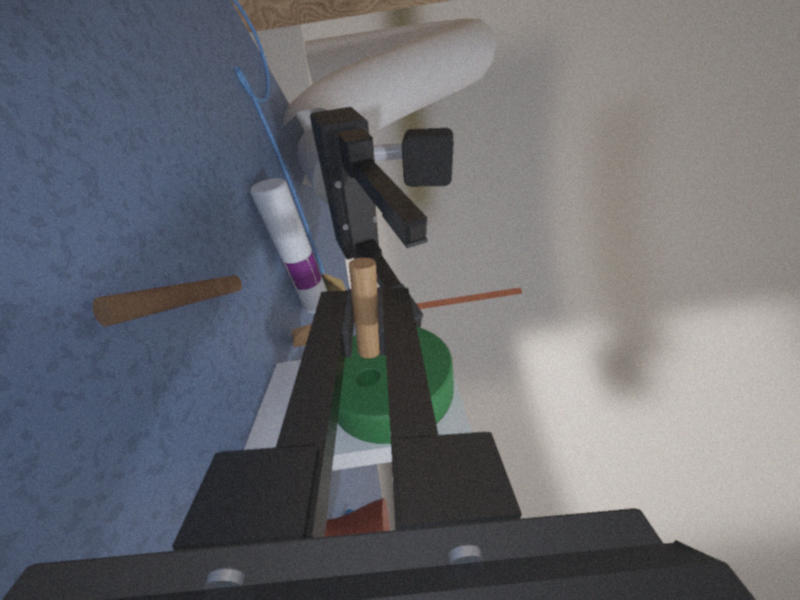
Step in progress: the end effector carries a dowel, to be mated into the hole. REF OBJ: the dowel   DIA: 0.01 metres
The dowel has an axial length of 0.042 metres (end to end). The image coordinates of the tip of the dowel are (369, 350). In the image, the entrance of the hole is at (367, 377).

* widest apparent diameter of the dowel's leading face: 23 px
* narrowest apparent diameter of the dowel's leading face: 15 px
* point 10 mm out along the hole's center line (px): (363, 360)
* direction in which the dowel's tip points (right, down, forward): [0.01, 0.86, 0.51]
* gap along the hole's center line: 13.3 mm
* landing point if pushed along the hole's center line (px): (374, 372)

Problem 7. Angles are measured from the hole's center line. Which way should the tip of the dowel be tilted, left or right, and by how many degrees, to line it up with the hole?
Right, 7 degrees

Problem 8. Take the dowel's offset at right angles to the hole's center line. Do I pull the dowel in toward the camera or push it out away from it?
Pull it in toward the camera, 1.8 mm.
